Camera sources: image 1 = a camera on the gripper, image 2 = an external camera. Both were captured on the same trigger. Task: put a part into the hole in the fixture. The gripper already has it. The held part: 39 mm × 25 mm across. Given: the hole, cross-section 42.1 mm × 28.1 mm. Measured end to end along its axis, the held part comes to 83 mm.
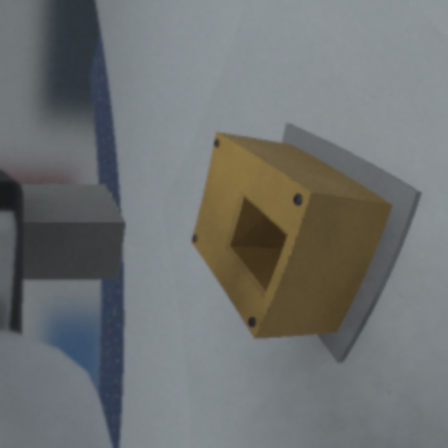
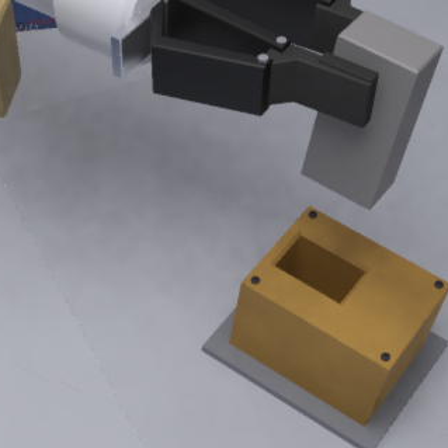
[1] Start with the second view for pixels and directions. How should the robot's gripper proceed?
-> Tilt the part's rear end 4 degrees nearer to the camera, pivoting on its tip. Move the part 2 mm further from the camera. Then guide it straight in.
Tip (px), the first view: (113,228)
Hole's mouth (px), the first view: (252,241)
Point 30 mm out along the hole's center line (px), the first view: (199,238)
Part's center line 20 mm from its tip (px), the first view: (66,228)
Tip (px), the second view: (346,179)
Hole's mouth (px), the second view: (320,266)
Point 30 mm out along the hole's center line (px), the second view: (331,231)
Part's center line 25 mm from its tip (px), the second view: (359,141)
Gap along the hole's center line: 71 mm
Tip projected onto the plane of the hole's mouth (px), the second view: (320,269)
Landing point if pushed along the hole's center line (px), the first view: (253,237)
